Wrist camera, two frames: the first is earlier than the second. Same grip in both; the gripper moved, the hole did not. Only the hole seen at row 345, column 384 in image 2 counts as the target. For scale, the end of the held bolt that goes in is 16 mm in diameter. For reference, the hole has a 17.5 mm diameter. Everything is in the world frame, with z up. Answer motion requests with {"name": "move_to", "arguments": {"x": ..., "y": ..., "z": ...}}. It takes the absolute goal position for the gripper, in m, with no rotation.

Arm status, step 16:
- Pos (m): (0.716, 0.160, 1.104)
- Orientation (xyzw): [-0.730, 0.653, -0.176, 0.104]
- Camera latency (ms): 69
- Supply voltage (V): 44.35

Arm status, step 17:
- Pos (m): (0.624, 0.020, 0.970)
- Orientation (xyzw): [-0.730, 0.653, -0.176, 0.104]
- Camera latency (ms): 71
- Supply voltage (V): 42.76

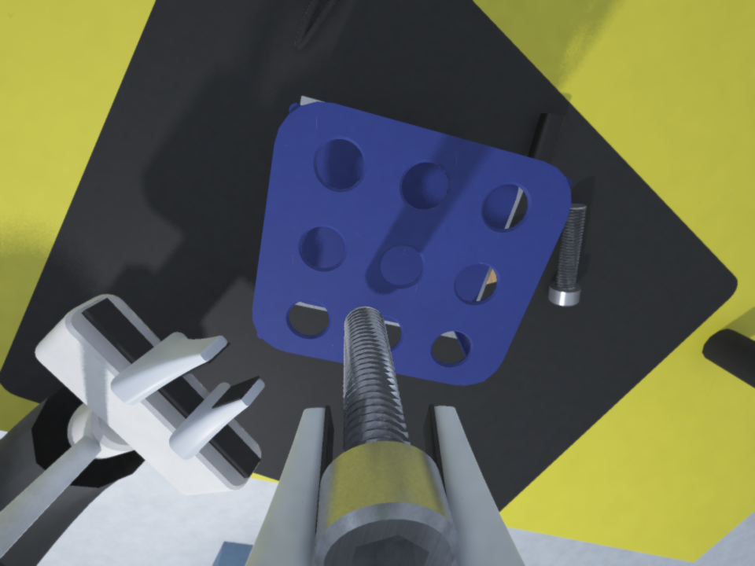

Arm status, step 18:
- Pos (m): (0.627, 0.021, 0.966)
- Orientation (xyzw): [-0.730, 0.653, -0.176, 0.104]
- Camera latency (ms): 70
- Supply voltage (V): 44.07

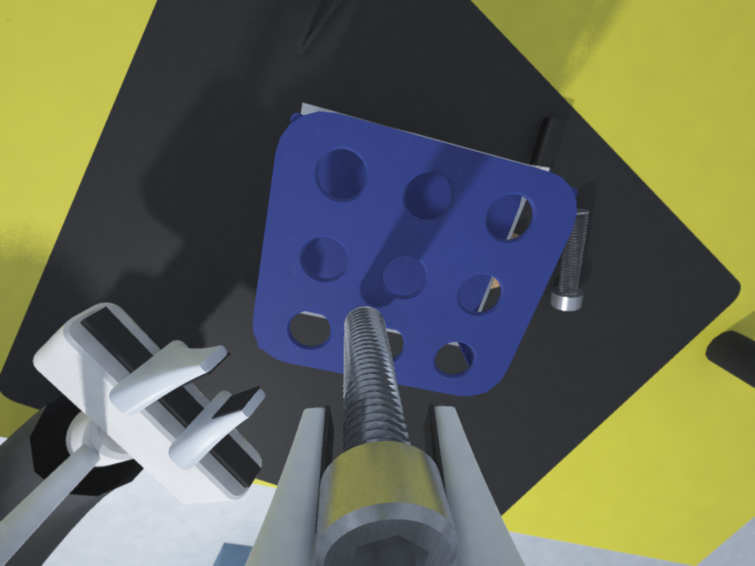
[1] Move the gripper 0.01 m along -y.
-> {"name": "move_to", "arguments": {"x": 0.627, "y": 0.011, "z": 0.966}}

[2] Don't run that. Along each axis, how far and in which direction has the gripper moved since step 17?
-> (0.003, 0.001, -0.004)
